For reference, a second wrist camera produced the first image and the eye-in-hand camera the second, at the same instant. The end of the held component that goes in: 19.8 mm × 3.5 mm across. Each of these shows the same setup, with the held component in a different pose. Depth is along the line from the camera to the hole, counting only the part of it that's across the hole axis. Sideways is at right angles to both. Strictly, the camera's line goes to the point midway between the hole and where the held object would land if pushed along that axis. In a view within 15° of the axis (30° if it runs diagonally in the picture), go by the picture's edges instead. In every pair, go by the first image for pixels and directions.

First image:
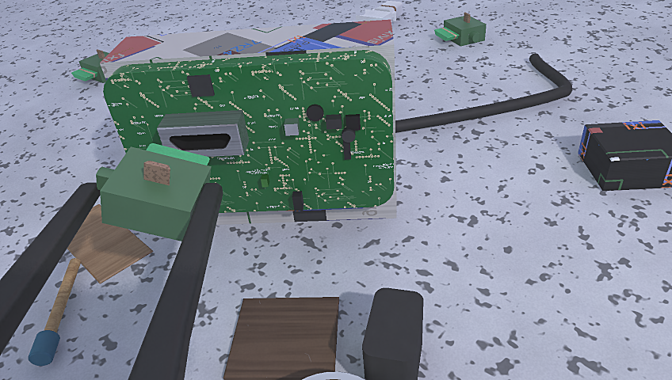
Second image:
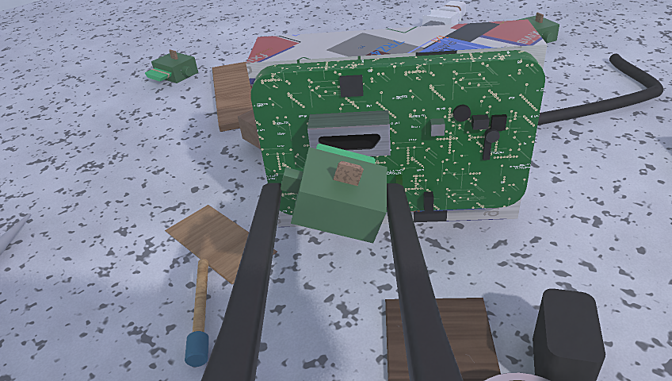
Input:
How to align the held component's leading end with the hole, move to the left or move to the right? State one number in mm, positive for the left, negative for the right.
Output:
-4.3
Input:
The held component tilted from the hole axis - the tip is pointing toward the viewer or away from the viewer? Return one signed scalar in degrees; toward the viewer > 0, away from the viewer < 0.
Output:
3
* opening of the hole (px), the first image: [200, 142]
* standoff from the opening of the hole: 18.0 mm

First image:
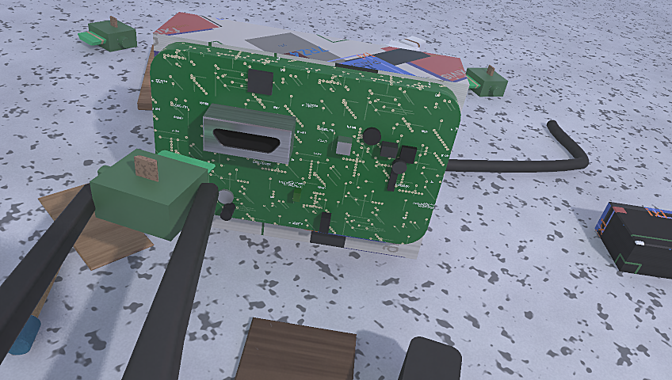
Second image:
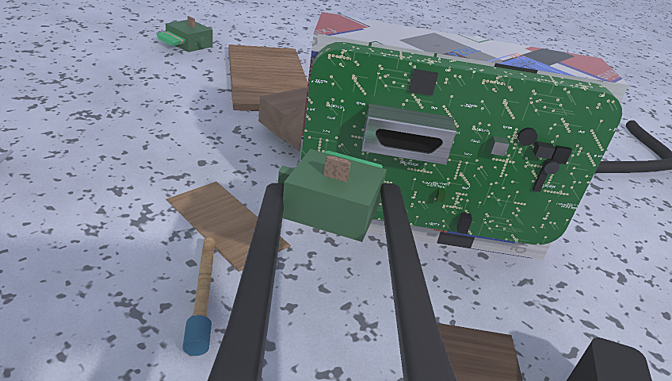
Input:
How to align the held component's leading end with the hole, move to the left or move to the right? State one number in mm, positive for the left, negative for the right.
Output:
-13.1
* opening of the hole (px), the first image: [246, 141]
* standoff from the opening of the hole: 7.2 mm

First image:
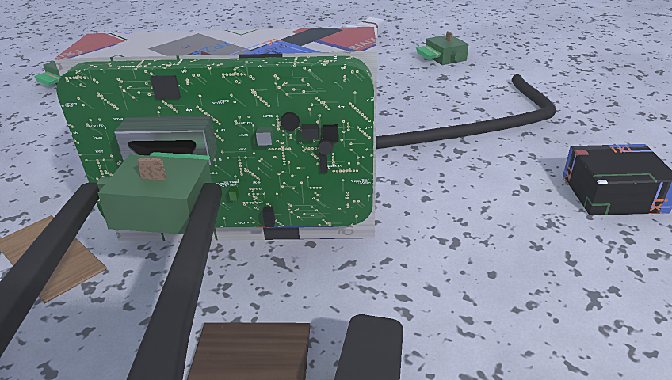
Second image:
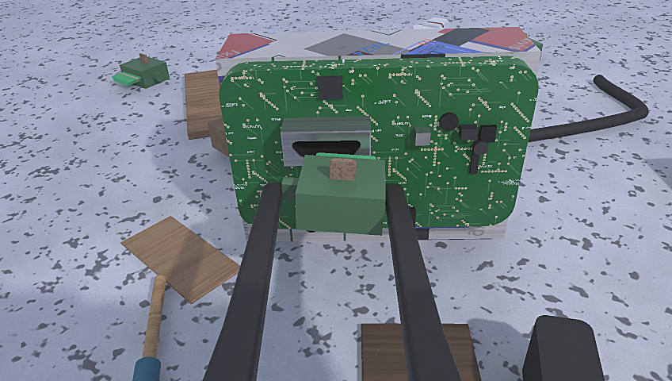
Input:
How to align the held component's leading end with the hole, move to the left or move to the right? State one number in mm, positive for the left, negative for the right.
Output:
6.7
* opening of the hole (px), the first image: [163, 149]
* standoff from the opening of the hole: 2.1 mm

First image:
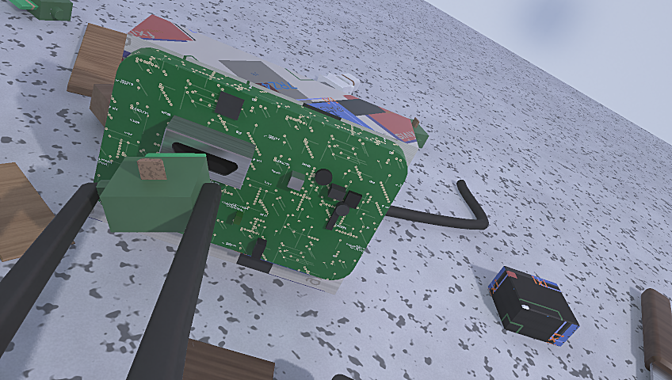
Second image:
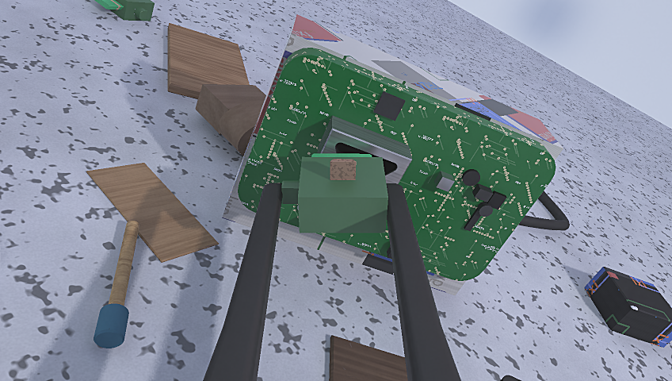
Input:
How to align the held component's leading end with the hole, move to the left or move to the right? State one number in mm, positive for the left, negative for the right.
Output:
-8.0
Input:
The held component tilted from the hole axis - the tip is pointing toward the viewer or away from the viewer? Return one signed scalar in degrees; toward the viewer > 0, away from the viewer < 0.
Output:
3
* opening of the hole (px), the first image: [204, 160]
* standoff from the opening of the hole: 2.6 mm

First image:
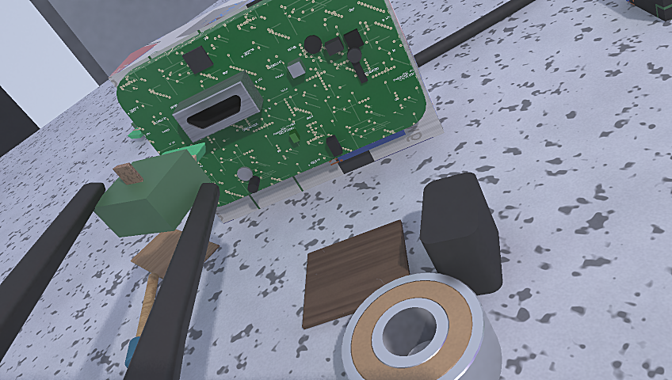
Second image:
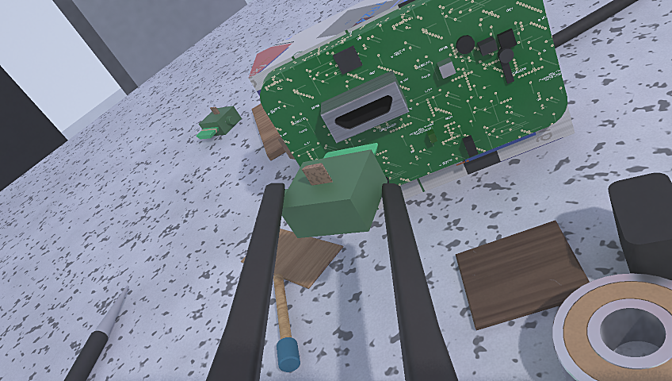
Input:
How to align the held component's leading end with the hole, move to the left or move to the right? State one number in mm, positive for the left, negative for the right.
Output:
-3.6
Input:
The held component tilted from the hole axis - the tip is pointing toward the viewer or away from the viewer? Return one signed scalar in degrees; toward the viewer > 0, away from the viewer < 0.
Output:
18
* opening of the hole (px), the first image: [215, 113]
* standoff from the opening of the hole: 24.7 mm
